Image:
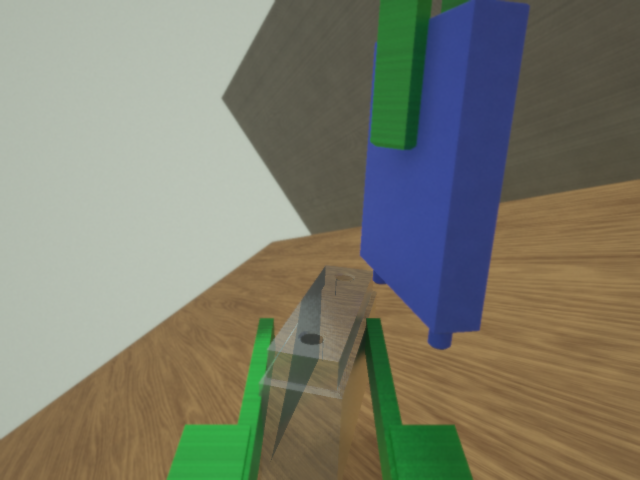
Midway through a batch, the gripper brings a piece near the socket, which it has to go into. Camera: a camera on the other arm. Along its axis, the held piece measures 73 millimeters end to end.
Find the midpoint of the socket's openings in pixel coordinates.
(330,302)

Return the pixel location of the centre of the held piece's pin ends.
(405,308)

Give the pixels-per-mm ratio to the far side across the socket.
1.5

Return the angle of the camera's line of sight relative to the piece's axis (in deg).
66.4 degrees

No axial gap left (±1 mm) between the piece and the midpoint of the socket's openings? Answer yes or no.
yes

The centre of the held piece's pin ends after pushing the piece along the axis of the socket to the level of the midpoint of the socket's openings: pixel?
(405,311)

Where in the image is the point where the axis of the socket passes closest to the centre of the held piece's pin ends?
(330,300)

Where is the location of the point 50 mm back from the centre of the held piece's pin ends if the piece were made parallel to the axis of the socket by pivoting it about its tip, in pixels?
(423,127)

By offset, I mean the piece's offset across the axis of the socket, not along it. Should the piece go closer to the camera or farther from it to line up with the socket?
Farther

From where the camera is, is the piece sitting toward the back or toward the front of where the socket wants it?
front

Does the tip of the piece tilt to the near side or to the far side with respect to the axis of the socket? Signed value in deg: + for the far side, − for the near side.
-2.0

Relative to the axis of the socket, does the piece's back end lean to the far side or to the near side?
far side

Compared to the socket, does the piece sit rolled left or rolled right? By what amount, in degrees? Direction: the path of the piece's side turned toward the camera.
right, 26.2 degrees

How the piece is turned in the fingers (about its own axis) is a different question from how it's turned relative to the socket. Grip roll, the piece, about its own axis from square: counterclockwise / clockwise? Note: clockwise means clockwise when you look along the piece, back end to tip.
clockwise

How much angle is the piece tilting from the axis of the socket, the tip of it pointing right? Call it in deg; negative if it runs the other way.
-0.3

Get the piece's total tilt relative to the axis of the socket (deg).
2.0 degrees
